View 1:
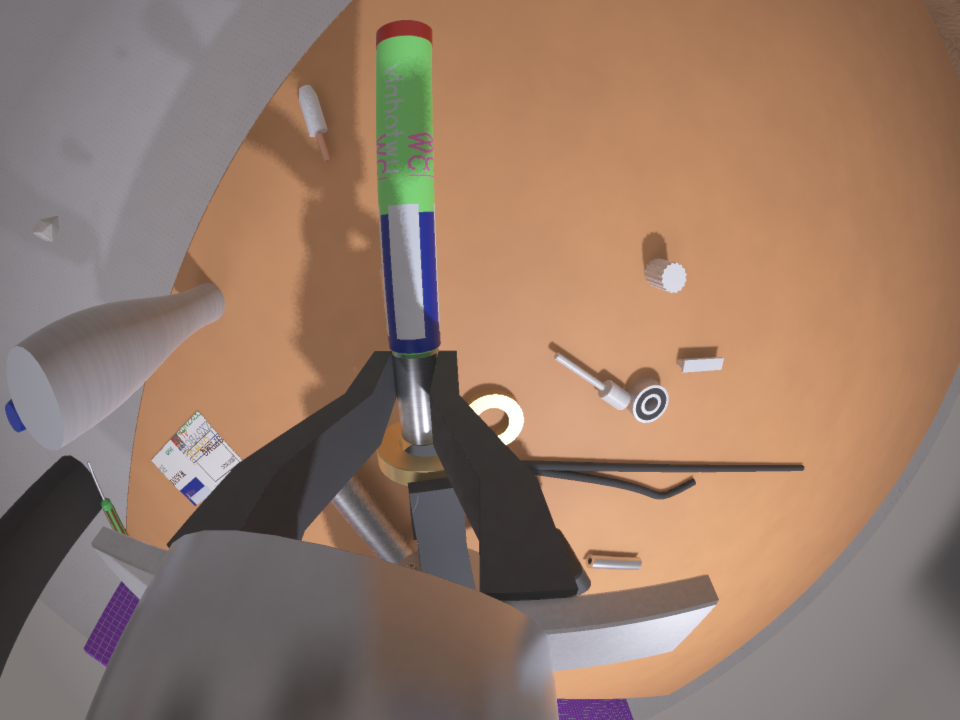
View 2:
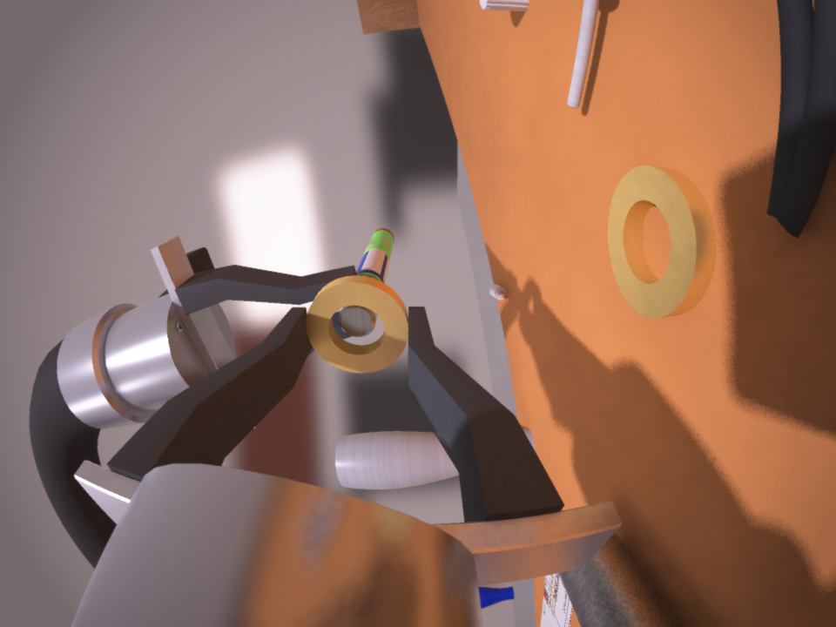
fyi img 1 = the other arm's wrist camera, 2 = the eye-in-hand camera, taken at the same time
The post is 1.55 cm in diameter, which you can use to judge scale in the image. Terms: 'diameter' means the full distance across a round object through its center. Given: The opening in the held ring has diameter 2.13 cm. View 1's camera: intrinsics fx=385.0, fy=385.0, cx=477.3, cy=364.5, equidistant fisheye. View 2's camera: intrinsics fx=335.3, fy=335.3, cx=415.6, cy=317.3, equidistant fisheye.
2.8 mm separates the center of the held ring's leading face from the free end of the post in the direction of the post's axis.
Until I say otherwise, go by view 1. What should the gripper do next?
It's lined up and straight, so slide it straight on.
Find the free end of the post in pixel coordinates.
x=423, y=436
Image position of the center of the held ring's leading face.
x=427, y=440
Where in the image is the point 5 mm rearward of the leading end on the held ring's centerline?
x=428, y=451
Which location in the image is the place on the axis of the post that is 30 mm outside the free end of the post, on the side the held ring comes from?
x=430, y=498
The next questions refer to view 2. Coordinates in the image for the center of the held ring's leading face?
x=358, y=322
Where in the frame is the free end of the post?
x=356, y=322
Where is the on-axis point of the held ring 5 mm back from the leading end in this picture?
x=357, y=328
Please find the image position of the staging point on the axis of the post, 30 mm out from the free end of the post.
x=343, y=365
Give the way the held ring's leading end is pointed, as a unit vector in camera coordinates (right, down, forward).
[-0.01, -0.47, 0.88]
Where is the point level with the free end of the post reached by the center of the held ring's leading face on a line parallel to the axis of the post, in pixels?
x=359, y=318
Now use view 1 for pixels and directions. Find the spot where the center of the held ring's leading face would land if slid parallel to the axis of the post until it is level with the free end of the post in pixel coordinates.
x=427, y=433
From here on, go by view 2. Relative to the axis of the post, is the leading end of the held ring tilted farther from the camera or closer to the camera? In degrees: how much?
0.9° closer
